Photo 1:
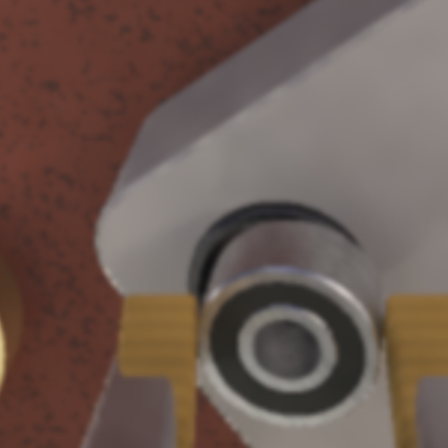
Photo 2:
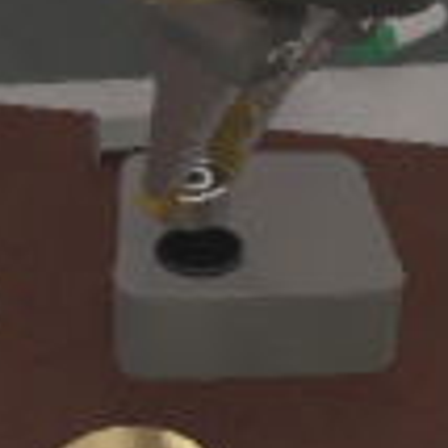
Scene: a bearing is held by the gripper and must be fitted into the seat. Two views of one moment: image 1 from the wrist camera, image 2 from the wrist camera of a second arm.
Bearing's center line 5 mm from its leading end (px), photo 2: [191, 191]
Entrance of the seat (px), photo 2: [200, 245]
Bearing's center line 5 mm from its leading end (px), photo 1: [291, 324]
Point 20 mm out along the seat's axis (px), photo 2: [203, 179]
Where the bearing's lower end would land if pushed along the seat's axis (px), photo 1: [302, 257]
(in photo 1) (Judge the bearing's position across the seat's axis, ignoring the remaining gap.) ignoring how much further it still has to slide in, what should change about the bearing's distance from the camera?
make it farther
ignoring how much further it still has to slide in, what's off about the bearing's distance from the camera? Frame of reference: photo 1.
it's too close
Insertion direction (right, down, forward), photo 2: [-0.08, 0.90, 0.42]
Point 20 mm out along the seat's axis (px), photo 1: [262, 401]
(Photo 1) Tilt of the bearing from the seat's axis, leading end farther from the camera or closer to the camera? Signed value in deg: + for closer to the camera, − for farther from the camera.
2
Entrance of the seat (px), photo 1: [278, 294]
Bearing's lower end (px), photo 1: [297, 297]
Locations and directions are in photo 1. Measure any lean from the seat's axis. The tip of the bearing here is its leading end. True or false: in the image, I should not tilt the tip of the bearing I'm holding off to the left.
False
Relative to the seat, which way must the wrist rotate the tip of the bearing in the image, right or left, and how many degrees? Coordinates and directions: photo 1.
Left, 3 degrees
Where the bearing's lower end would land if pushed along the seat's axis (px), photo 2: [190, 234]
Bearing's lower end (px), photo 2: [190, 207]
